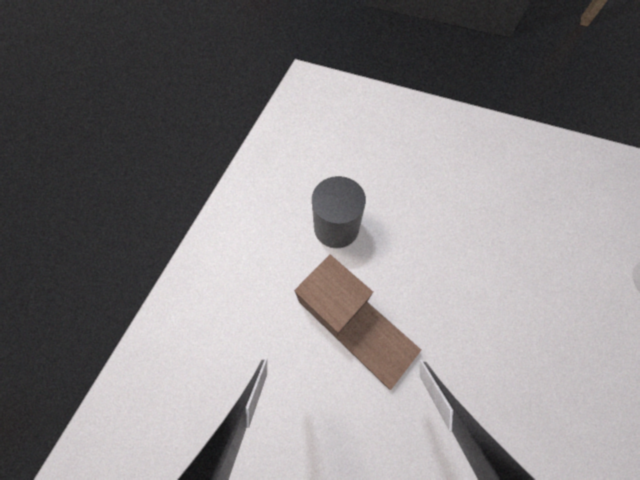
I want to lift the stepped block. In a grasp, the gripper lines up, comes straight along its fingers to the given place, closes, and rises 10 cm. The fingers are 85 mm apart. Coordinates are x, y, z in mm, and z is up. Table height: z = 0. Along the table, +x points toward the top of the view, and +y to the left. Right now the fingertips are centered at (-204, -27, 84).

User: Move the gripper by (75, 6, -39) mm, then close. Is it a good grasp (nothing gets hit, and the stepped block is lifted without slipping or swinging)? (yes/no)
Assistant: no

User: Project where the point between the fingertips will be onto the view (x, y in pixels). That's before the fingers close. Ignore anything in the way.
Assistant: (329, 263)

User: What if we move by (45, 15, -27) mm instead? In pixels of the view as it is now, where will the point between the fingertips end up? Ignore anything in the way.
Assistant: (317, 297)

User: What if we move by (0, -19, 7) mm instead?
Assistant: (379, 366)
